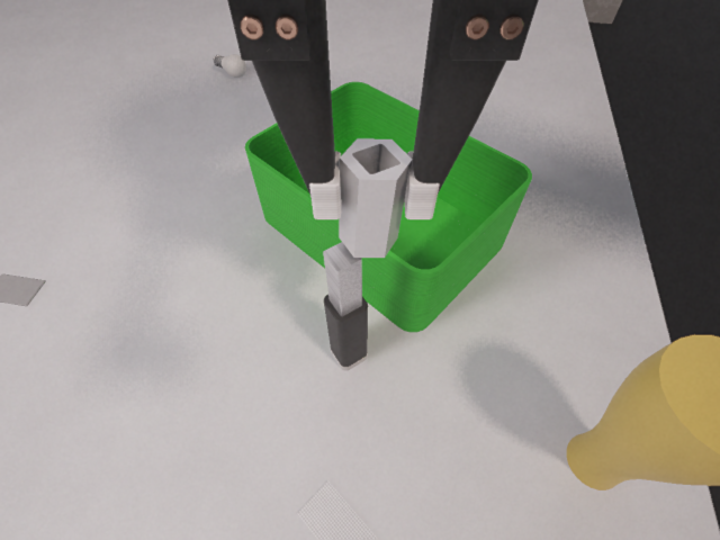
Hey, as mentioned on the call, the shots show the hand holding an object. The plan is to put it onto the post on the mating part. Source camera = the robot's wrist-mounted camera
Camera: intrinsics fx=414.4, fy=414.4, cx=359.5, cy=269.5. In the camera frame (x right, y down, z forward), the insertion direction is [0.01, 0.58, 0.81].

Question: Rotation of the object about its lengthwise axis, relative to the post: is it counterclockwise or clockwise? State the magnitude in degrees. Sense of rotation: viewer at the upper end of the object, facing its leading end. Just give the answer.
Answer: 1° clockwise

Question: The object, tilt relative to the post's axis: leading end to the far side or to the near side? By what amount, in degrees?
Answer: 1° to the near side

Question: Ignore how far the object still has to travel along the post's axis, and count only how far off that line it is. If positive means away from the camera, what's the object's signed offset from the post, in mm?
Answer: +7 mm

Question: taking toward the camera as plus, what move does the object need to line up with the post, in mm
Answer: +7 mm

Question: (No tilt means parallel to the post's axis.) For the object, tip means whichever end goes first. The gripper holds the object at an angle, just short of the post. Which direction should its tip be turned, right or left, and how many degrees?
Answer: Right, 3 degrees
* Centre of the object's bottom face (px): (368,238)
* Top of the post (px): (342,255)
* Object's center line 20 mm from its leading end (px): (371,205)
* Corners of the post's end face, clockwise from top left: (322,251), (347,239), (362,258), (337,271)
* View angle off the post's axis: 38°
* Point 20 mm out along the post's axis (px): (340,224)
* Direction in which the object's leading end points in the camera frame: [-0.05, 0.59, 0.80]
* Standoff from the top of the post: 3 mm
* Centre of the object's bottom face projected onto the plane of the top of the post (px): (368,242)
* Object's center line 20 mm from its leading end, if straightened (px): (368,205)
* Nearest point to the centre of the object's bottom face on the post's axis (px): (342,250)
